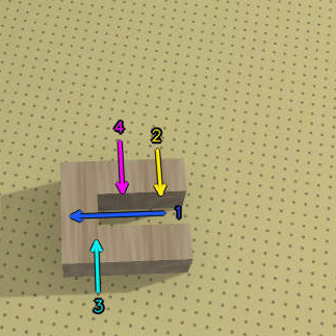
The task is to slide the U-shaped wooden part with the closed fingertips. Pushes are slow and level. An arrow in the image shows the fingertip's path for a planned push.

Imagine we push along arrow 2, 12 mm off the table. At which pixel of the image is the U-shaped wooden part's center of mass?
[118, 217]

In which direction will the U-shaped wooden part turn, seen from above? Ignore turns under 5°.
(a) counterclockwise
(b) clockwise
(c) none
b
